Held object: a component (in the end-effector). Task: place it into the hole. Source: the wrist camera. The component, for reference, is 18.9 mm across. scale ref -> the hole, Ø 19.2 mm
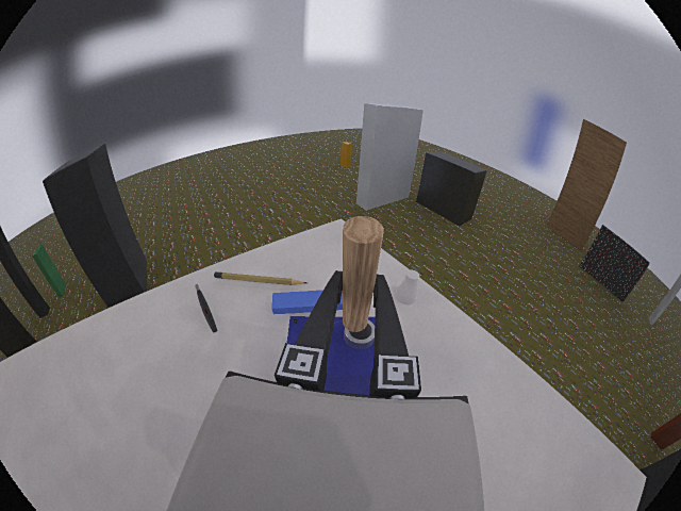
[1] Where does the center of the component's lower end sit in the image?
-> (355, 320)
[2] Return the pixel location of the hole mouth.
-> (360, 329)
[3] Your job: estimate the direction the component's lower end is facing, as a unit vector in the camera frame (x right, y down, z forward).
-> [0.01, 0.67, 0.75]
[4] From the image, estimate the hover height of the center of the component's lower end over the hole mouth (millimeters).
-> 17
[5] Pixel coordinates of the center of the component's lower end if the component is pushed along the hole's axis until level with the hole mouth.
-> (353, 333)
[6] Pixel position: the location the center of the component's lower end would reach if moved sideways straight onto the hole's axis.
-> (362, 317)
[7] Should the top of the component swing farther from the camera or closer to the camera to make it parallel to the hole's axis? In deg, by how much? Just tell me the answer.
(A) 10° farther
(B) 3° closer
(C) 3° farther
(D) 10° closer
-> A
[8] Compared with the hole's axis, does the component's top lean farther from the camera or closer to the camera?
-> closer
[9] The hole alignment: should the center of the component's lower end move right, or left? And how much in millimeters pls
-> 5 mm right
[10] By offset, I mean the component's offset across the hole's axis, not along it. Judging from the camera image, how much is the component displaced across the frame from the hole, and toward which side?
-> 5 mm toward the left
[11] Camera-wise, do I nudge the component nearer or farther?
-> farther
